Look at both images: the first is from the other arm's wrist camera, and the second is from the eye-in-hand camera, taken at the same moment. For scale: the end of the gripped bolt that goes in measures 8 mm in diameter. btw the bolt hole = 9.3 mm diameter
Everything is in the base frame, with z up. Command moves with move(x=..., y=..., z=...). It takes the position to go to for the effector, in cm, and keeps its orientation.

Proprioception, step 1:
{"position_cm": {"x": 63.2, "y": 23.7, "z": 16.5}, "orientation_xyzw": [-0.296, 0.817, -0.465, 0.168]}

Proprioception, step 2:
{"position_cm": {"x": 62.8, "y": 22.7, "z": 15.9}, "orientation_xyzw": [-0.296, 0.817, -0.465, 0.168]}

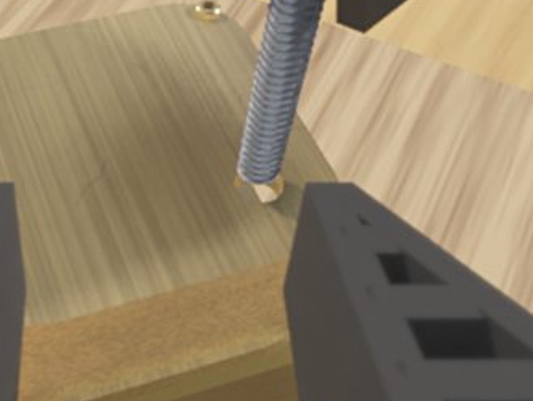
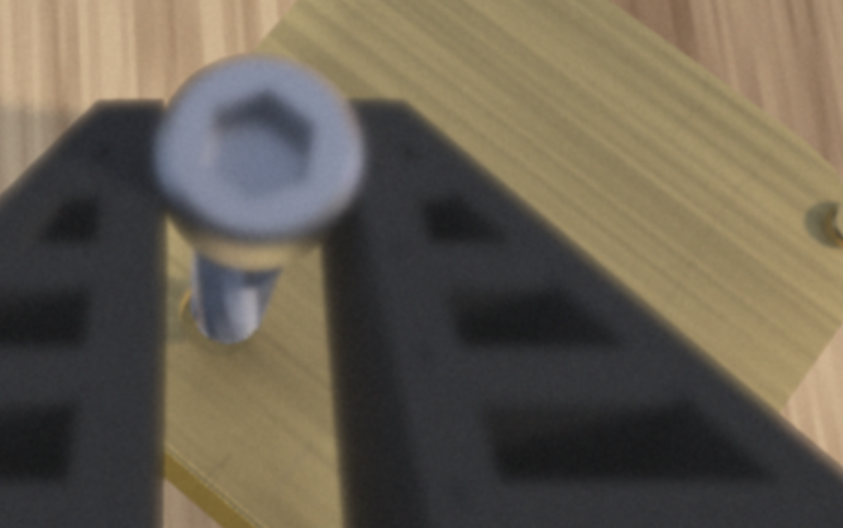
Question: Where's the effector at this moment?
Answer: {"x": 62.8, "y": 22.7, "z": 15.9}
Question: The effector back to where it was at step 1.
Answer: move(x=63.2, y=23.7, z=16.5)
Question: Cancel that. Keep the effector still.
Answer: move(x=62.8, y=22.7, z=15.9)
